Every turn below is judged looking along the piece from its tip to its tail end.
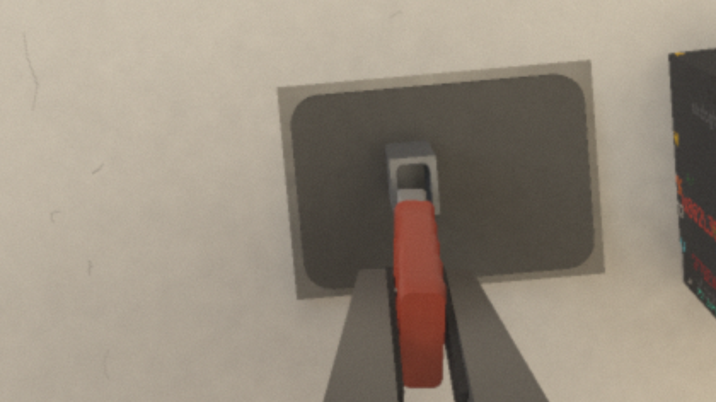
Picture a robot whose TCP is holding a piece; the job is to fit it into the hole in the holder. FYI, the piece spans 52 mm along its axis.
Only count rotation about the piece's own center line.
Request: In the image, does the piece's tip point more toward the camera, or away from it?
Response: away
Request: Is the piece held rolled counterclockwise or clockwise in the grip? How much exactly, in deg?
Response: 0°
